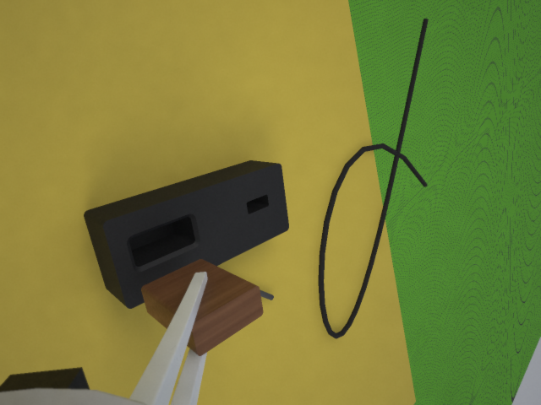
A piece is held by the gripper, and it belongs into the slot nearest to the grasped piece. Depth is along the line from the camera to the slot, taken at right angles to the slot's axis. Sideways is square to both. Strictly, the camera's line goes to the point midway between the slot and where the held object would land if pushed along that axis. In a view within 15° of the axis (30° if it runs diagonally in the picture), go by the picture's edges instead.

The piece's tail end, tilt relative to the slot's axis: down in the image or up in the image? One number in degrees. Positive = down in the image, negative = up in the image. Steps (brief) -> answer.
Leading end at (176, 285)
30 mm back along its center line: (210, 306)
If it were straight, that would be at (210, 306)
The difference has a component of 0.0 px down in the image
At about 2.42 px/mm, that's 0.0 / 2.42 = 0.0 mm
Its tail end leans asin(0.0 / 30) = 0° that way
Final answer: 0
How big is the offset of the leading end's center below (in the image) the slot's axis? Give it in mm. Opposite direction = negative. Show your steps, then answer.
Leading end at (176, 285), slot at (166, 241)
Gap along the axis ≈ 14.7 mm
Pushed straight in, it lands at (162, 276)
Its miss has a component of 31.9 px down in the image
Scale that way ≈ 2.01 px/mm
Offset = 31.9 / 2.01 = 15.9 mm
Final answer: 15.9
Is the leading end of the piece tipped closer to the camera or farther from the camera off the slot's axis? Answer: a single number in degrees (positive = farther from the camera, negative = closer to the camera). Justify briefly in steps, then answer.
If it were straight, the piece would be seen about 35° from end-on
It's seen about 35° from end-on
Its tail end leans 35 - 35 = 0°
Final answer: 0
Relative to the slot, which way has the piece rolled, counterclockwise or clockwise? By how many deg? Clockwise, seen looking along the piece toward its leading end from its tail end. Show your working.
Across its leading end, its midline runs from (144, 301) to (205, 270)
Matched to the slot, that would run from (144, 301) to (205, 270)
So it's rolled about 0°
Final answer: 0°
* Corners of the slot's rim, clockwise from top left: (130, 240), (192, 216), (197, 243), (137, 269)
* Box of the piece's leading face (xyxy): [140, 257, 208, 315]
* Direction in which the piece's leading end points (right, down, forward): [-0.68, -0.14, 0.72]
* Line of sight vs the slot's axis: 31°
